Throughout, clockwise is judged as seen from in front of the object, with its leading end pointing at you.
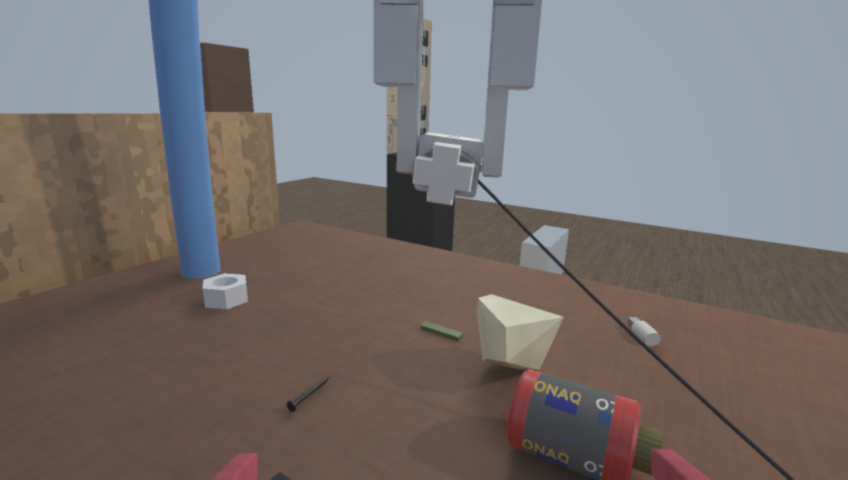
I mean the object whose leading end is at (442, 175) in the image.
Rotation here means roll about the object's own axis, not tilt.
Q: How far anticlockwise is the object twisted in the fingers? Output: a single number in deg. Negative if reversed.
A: -6
